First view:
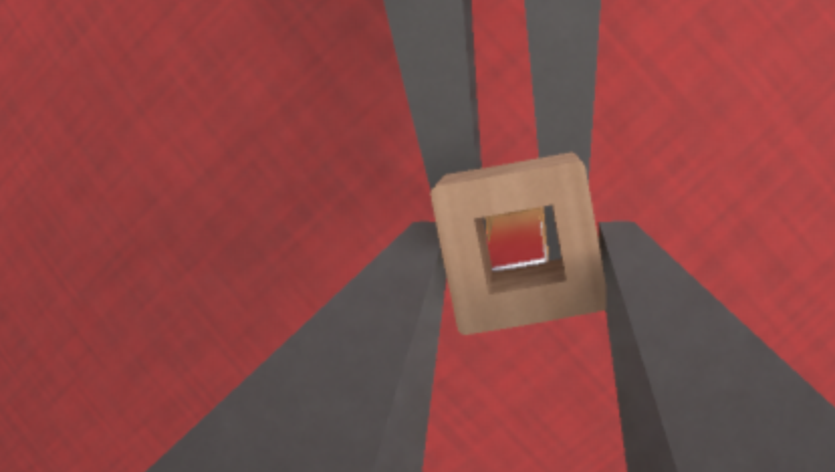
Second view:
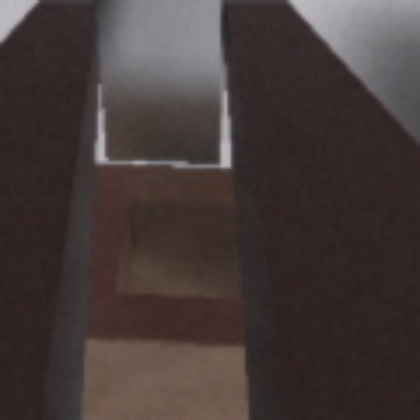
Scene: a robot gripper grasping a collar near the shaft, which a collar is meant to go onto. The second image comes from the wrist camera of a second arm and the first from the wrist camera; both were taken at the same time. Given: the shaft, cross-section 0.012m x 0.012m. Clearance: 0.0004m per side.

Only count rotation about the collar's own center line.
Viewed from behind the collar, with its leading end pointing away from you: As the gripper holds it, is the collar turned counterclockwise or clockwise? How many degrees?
Counterclockwise, 10.2 degrees
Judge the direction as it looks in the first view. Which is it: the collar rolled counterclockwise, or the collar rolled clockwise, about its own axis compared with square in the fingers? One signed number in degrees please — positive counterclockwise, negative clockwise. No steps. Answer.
+10.2
